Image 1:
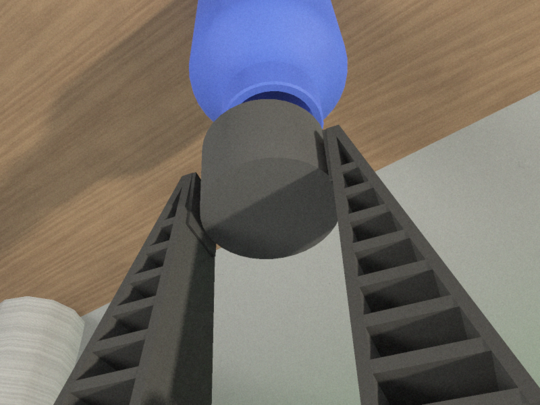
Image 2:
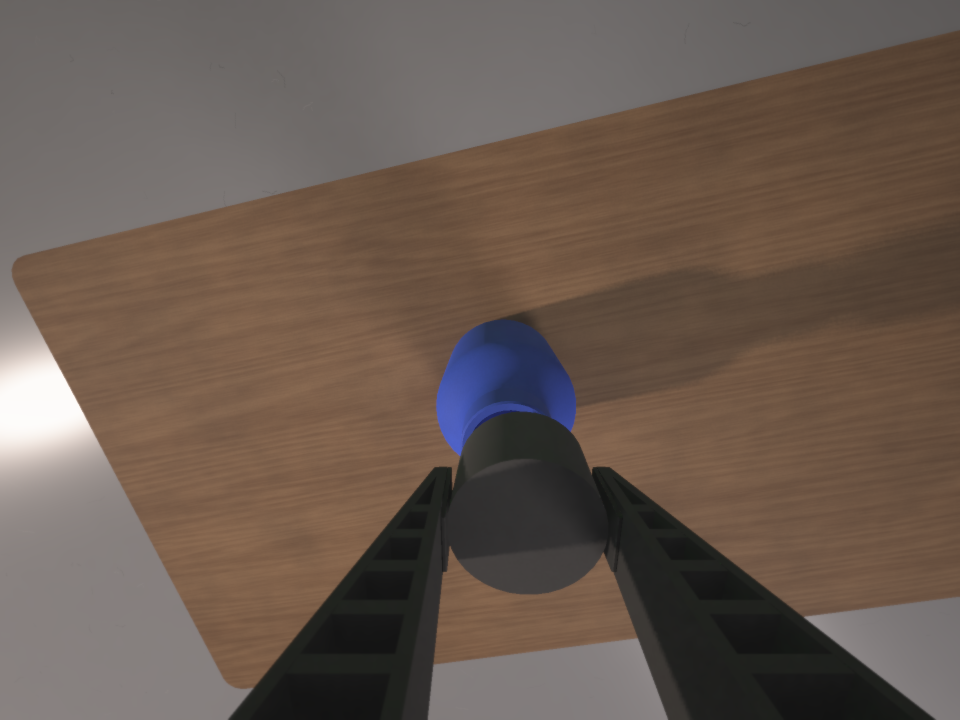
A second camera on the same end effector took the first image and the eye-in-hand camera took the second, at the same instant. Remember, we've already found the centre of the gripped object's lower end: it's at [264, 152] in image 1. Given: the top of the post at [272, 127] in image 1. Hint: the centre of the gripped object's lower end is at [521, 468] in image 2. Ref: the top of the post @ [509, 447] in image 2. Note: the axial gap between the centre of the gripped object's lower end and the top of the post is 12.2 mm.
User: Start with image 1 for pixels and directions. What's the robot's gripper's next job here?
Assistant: Move the gripped object 3.1 mm to the right. Then guide it straight on.
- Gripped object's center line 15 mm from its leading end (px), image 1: [268, 183]
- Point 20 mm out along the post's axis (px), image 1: [275, 166]
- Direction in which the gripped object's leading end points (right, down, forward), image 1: [-0.08, -0.69, 0.72]
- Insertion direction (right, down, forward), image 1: [-0.04, -0.70, 0.72]
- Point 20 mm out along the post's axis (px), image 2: [513, 481]
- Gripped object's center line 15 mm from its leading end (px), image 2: [523, 498]
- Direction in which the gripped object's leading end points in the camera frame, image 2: [0.06, -0.27, 0.96]
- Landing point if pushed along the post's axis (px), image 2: [518, 449]
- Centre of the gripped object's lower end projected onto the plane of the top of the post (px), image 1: [263, 129]
